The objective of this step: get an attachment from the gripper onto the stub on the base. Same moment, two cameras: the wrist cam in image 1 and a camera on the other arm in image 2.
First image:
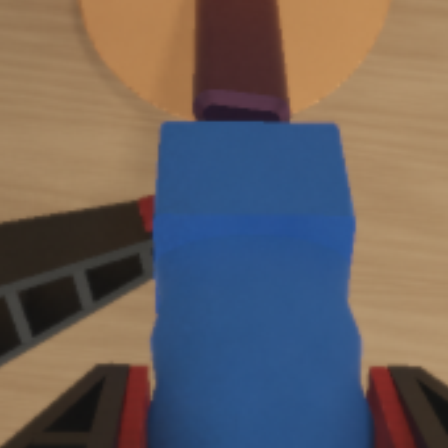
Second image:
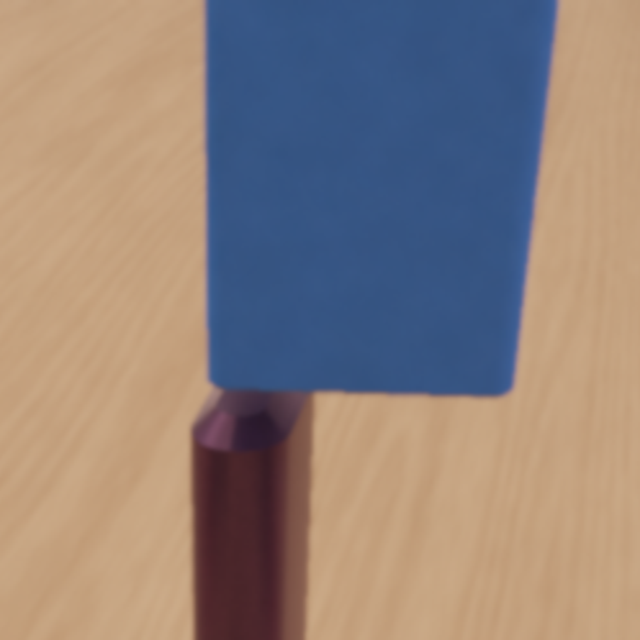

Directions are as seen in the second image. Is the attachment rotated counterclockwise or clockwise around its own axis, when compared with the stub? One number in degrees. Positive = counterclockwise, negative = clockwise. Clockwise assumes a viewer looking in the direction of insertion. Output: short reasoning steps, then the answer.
Across its leading end, its midline runs from (226, 307) to (505, 314)
Matched to the stub, that would run from (229, 301) to (505, 320)
So it's rolled about 7° counterclockwise
Answer: 7
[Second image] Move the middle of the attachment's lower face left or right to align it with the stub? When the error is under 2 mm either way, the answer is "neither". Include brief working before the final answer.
Leading end at (364, 310), stub at (255, 378)
Gap along the axis ≈ 4.5 mm
Pushed straight on, it lands at (360, 375)
Its miss has a component of 105.7 px right
Scale that way ≈ 14.78 px/mm
Offset = 105.7 / 14.78 = 7.2 mm
Answer: Left
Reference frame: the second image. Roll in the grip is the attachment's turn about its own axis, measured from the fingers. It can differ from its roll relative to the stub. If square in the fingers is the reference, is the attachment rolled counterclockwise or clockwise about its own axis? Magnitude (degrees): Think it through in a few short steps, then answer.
Across its leading end, its midline runs from (226, 307) to (505, 314)
Square in the fingers, that would run from (226, 307) to (505, 314)
So it's rolled about 0°
Answer: 0°
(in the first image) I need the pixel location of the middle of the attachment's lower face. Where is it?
(247, 172)
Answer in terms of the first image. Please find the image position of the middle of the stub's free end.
(241, 117)
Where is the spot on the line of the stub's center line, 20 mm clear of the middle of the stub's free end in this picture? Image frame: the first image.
(244, 189)
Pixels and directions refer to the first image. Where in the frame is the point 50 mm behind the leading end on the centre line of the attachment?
(258, 398)
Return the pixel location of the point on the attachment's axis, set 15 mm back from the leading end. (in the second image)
(377, 72)
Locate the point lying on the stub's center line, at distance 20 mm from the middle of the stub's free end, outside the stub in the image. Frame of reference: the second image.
(258, 68)
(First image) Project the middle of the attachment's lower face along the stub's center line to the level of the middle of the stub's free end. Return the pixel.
(247, 157)
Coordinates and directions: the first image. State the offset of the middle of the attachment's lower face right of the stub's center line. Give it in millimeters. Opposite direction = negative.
0.5
